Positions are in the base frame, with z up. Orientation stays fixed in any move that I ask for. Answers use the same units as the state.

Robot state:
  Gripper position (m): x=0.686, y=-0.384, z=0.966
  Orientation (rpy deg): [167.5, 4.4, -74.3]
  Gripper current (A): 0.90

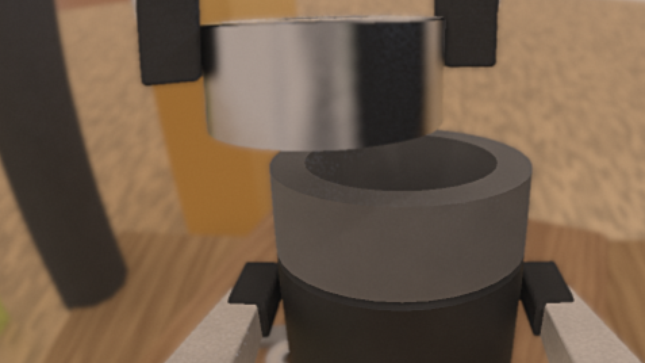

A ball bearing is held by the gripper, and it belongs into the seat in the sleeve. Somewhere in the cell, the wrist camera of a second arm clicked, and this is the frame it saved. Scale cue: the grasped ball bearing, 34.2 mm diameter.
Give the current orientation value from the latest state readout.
[167.5, 4.4, -74.3]

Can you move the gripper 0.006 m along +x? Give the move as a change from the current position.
x=0.006, y=0.000, z=0.000
